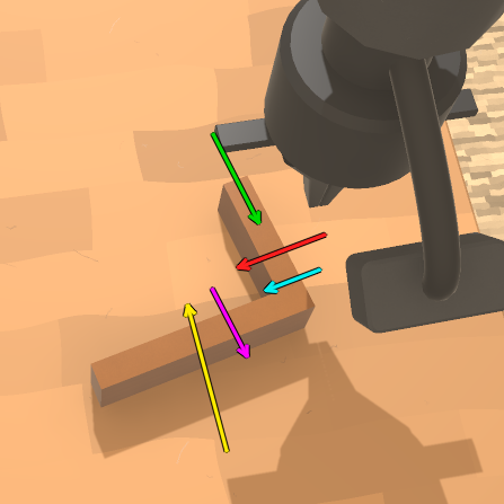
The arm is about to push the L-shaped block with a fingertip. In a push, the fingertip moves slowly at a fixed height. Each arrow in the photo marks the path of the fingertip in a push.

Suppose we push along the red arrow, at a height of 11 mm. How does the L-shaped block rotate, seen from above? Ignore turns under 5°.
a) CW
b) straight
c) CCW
c
